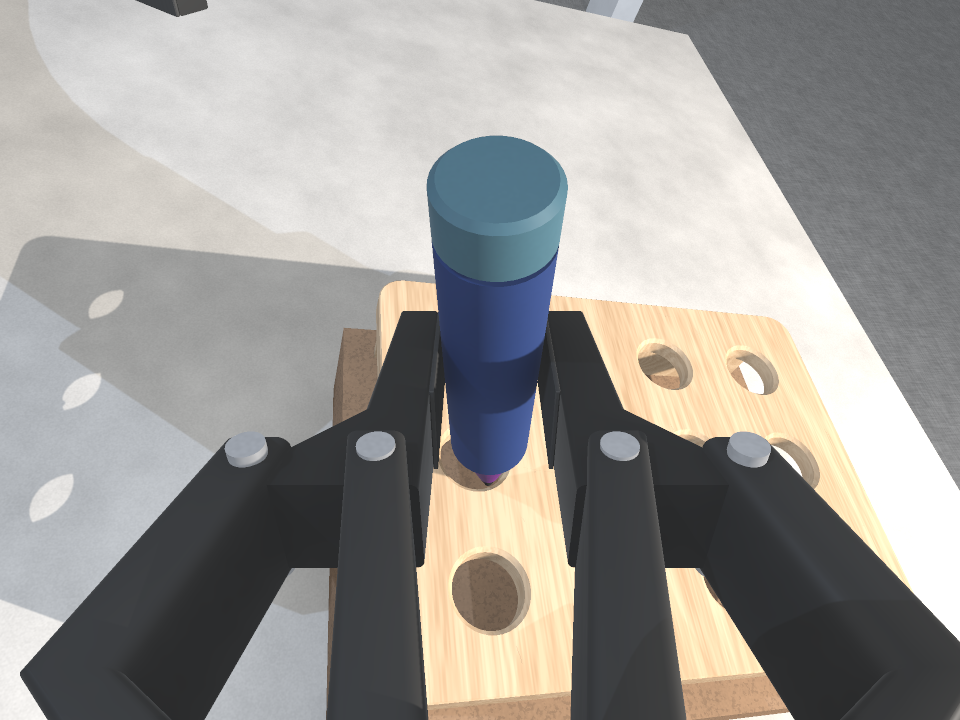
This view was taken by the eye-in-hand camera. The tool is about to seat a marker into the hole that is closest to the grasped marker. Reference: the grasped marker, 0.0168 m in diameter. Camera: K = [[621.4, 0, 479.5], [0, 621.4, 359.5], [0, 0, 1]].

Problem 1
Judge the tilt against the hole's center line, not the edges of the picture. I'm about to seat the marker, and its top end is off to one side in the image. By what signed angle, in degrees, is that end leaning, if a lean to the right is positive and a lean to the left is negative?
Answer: -16°
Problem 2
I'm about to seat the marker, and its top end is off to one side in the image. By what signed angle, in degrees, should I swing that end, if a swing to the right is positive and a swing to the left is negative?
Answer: 16°
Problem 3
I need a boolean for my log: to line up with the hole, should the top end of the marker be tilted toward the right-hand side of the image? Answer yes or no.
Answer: yes
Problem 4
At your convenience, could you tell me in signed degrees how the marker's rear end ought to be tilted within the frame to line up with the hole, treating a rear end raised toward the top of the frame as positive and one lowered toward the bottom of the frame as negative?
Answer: +4°
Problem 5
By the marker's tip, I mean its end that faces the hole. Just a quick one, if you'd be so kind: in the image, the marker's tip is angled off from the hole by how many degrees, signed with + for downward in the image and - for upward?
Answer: -4°
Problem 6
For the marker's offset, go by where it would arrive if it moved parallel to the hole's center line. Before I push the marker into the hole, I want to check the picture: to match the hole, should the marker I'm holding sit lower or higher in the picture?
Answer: higher
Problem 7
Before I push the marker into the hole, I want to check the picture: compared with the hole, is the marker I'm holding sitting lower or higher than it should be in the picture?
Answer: lower
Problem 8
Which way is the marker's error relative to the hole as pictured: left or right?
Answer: Right
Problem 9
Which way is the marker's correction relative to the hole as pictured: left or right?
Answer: Left
